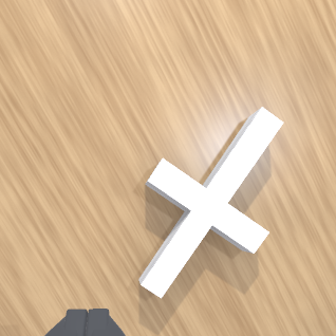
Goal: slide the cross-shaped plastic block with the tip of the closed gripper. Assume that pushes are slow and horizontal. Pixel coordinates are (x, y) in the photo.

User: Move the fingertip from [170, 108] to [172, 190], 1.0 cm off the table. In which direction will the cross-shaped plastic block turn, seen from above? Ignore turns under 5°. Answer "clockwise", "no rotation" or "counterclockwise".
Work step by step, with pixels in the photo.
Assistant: In the photo, it goes mostly down.
The center of mass is at [205, 207].
The push's line passes left of the center of mass.
Pushing down, left of the center of mass, turns it counterclockwise.
Answer: counterclockwise
